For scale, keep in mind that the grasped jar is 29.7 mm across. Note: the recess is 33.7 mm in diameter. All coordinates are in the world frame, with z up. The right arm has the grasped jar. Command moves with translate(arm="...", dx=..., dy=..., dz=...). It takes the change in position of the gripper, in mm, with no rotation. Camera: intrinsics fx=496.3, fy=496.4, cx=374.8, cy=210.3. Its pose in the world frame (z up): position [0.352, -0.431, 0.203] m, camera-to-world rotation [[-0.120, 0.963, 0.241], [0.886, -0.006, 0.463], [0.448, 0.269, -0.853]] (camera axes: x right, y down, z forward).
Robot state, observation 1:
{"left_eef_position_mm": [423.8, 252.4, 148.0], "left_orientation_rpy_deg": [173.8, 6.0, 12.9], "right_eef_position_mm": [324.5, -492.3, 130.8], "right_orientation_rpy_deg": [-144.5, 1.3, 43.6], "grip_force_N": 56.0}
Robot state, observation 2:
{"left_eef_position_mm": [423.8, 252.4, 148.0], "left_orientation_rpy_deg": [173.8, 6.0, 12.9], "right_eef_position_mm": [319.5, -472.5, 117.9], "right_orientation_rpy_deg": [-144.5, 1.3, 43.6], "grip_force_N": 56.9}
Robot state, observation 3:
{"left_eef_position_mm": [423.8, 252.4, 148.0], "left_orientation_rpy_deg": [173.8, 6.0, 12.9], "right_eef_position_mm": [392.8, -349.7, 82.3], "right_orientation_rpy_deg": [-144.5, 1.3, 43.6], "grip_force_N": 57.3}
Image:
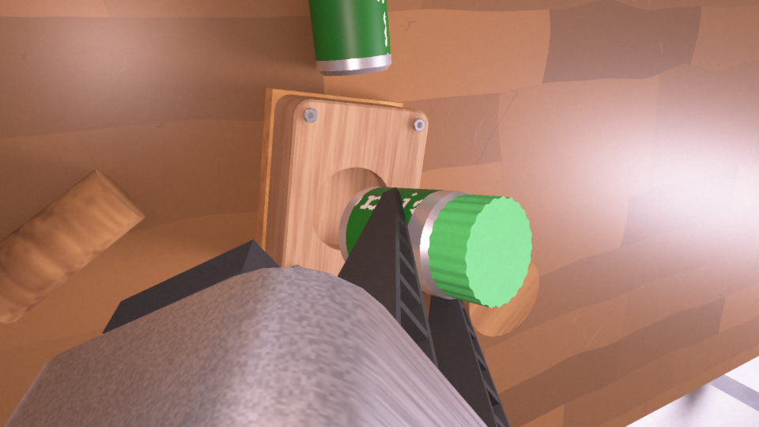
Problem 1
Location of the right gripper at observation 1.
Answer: [324.5, -492.3, 130.8]
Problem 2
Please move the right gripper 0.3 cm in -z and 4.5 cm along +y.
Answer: translate(arm="right", dx=0.0, dy=45.0, dz=-3.0)
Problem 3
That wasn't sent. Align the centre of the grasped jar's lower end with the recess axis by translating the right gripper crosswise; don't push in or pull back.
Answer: translate(arm="right", dx=1.0, dy=6.9, dz=0.0)
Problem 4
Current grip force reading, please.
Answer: 57.3 N
